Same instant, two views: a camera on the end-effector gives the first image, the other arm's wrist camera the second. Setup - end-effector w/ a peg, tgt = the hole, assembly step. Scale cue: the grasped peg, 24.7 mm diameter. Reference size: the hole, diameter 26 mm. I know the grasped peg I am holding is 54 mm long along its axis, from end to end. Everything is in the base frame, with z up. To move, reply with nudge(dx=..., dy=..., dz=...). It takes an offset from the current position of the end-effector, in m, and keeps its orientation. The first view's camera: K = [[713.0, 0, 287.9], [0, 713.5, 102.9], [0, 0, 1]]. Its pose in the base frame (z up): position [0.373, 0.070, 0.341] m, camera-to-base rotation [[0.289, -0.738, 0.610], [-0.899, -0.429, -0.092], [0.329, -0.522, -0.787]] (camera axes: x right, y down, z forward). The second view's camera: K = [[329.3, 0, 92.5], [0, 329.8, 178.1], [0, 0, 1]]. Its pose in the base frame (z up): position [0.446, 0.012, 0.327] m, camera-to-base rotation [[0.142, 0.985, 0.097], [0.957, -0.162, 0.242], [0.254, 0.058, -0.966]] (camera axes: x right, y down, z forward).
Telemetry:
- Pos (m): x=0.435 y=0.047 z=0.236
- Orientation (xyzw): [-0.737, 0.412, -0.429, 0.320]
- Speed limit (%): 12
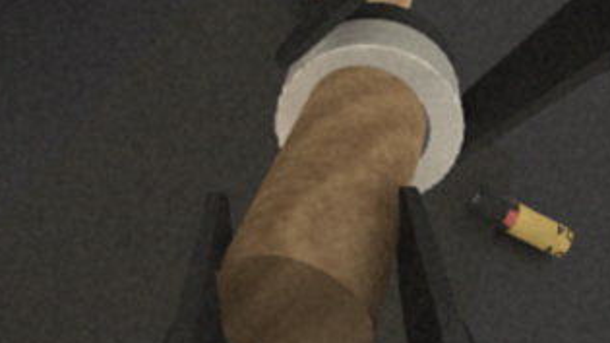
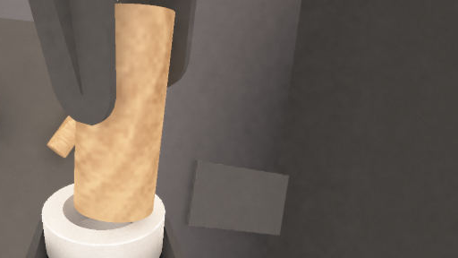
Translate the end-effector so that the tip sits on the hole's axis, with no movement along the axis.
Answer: nudge(dx=-0.001, dy=-0.002, dz=-0.003)
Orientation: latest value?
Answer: [-0.737, 0.412, -0.429, 0.320]
